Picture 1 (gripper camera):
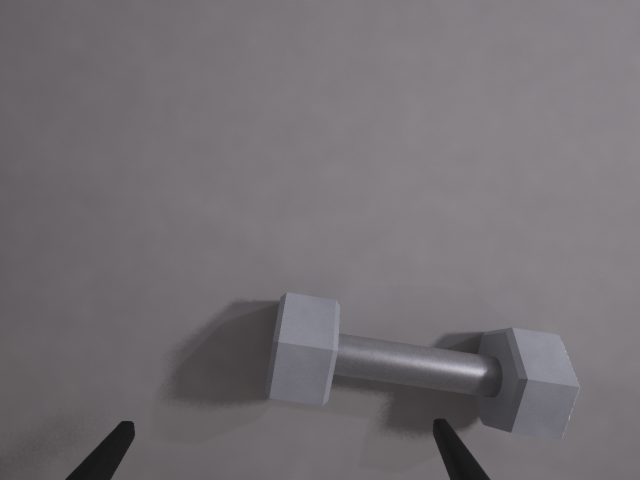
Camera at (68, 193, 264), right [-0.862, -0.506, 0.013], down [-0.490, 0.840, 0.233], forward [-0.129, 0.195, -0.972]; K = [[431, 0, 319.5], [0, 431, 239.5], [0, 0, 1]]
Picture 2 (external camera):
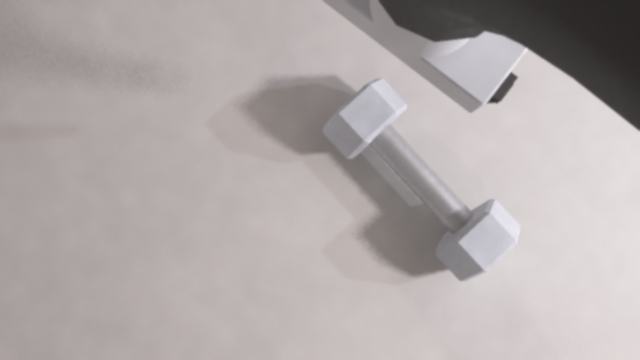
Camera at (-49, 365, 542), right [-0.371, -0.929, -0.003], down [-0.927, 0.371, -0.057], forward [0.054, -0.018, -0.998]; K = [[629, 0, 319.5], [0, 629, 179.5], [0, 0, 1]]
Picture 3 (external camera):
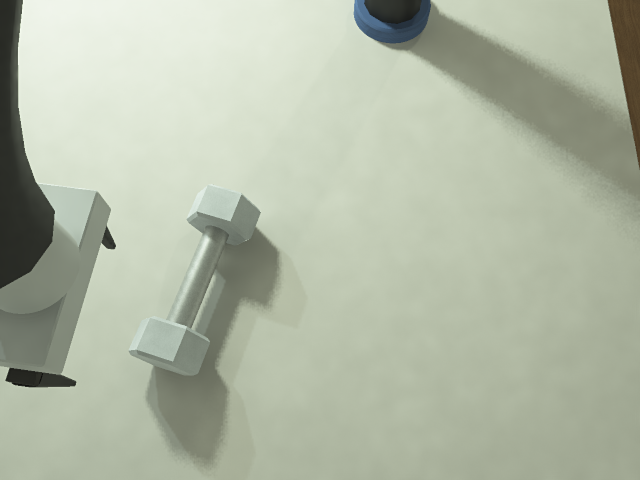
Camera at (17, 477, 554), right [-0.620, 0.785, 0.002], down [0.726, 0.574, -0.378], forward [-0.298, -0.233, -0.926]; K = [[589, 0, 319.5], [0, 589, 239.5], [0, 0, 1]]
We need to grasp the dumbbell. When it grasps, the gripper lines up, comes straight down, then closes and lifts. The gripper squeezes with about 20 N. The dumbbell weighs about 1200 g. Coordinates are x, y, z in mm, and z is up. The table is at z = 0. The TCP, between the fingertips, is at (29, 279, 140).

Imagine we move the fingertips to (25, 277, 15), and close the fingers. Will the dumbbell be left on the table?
Yes.

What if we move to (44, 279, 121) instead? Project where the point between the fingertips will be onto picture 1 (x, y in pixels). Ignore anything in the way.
(253, 378)

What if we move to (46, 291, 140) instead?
(221, 432)

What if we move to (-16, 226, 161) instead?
(519, 404)

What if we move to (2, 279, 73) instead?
(342, 361)

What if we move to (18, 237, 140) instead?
(380, 344)

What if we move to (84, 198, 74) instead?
(276, 127)
